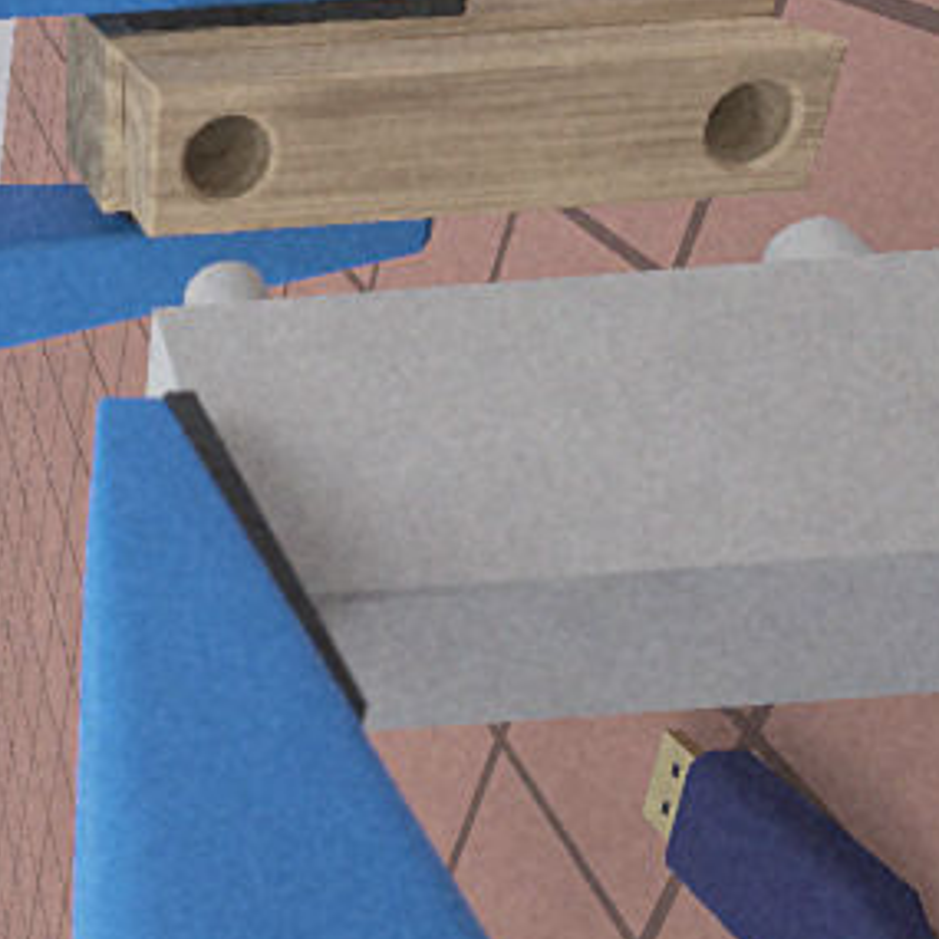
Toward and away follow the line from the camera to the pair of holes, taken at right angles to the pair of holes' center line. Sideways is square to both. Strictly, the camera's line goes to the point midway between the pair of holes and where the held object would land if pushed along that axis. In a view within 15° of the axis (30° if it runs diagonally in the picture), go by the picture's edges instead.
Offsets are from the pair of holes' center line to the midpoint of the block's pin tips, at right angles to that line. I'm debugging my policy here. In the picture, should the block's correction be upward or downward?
Upward

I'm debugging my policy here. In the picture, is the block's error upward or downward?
Downward

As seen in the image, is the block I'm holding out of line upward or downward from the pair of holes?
downward

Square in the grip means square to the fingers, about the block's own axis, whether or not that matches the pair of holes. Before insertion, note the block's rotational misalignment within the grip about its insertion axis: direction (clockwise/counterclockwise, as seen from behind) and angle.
Counterclockwise, 4°

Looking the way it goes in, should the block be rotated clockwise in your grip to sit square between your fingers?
Yes

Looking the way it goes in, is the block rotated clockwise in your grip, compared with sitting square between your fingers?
No

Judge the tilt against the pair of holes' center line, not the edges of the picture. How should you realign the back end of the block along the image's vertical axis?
Tilt it up
